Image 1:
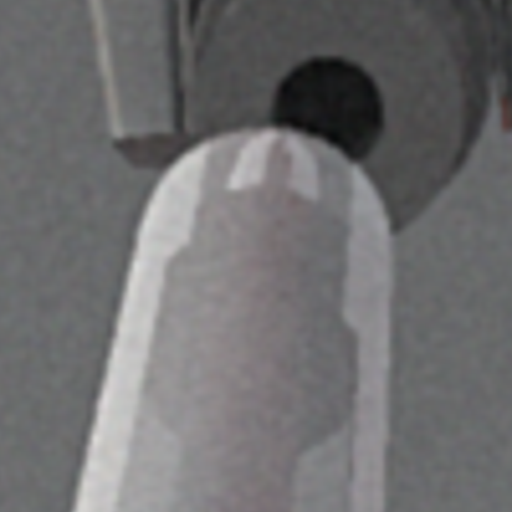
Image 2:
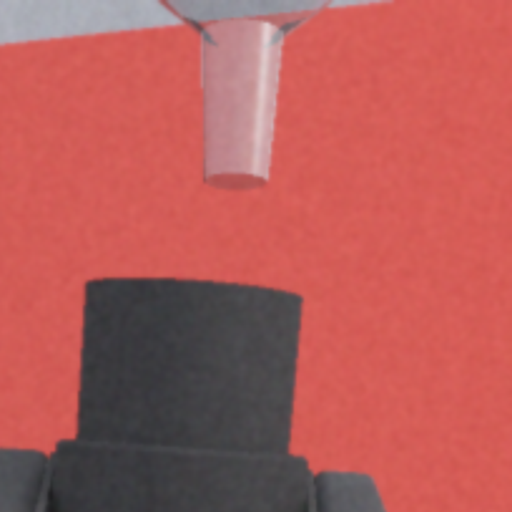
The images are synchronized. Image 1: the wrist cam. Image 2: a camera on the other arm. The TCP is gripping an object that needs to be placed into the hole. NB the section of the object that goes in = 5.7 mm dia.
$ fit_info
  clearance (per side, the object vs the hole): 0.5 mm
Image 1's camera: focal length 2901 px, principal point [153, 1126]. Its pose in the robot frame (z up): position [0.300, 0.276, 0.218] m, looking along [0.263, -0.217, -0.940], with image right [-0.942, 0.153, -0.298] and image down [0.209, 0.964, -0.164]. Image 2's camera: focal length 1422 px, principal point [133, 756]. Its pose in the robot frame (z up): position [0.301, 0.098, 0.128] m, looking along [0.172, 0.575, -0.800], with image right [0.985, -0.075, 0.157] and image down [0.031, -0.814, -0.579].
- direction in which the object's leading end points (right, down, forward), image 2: [-0.04, 0.99, 0.12]
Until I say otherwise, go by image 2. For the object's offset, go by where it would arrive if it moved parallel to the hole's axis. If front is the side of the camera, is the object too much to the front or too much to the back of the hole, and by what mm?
Too much to the back, 1.3 mm.
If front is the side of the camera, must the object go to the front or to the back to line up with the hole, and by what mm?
To the front, 1.3 mm.
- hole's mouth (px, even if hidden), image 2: [193, 291]
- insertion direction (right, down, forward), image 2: [-0.07, 0.97, 0.22]
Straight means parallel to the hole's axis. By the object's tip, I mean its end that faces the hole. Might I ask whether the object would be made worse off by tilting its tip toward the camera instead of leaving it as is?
Yes
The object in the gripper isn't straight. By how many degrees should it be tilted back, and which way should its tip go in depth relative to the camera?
6°, tip away from the camera
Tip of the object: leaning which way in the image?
Right
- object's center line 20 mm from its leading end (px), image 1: [258, 304]
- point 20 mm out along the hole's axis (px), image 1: [299, 199]
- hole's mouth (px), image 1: [326, 115]
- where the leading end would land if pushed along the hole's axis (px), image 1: [287, 142]
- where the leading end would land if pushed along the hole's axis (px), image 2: [226, 295]
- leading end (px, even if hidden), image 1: [276, 173]
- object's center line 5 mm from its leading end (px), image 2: [238, 108]
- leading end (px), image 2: [235, 181]
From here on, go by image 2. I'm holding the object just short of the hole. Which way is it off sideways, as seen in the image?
Right.
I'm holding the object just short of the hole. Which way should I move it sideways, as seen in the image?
Left.
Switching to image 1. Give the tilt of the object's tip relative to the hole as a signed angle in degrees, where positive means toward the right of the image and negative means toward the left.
-3°
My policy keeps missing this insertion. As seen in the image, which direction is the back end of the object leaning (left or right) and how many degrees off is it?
Right, 3 degrees
